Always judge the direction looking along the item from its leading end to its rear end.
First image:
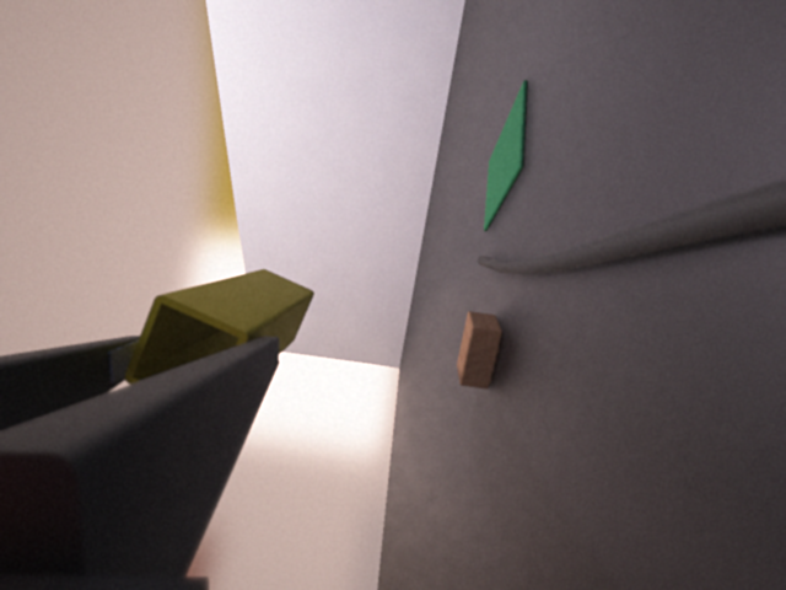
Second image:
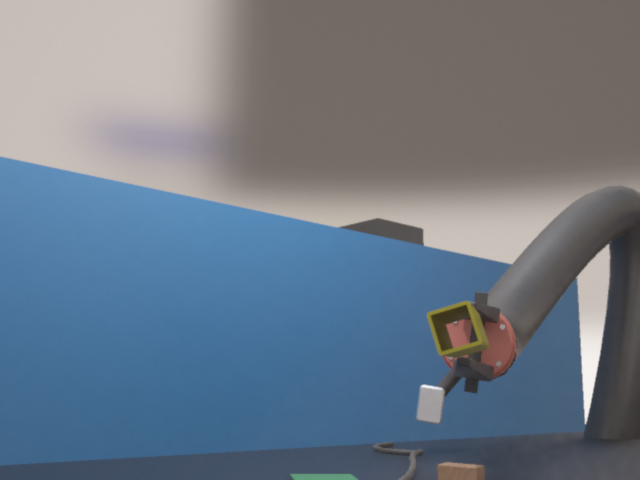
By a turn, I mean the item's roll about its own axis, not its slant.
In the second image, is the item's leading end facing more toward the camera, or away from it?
Toward
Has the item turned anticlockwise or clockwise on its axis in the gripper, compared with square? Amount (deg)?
24° anticlockwise
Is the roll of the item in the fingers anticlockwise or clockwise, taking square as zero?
Anticlockwise
